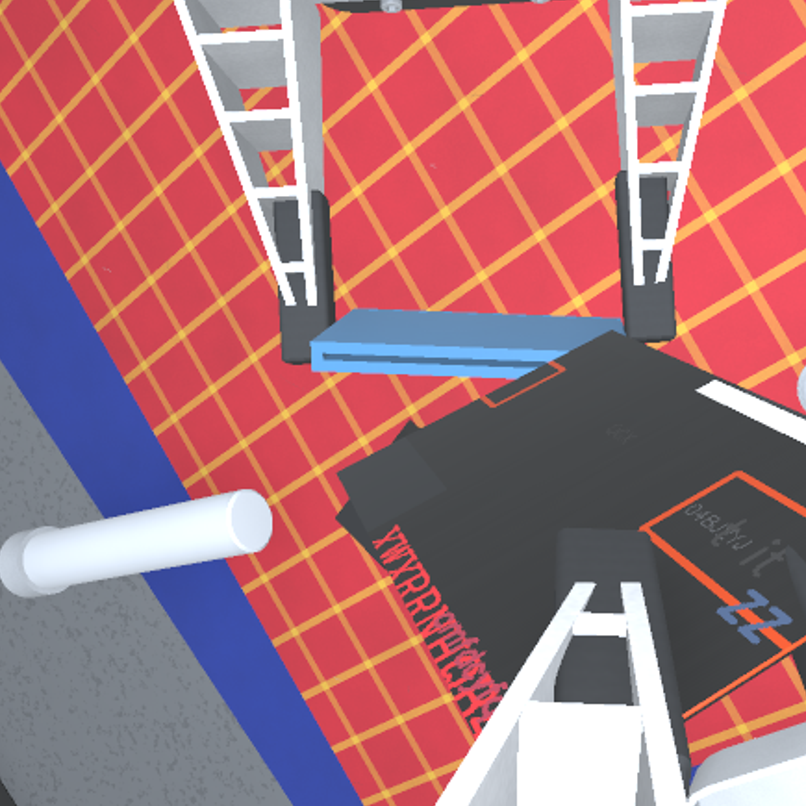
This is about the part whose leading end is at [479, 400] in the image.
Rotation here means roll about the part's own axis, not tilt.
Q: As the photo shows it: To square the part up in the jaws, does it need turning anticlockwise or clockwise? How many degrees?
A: 23.9° clockwise
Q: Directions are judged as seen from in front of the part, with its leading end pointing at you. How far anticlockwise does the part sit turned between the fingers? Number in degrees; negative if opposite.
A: -23.9
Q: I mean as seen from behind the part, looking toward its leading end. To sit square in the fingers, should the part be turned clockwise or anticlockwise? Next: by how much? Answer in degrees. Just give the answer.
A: 23.9° clockwise
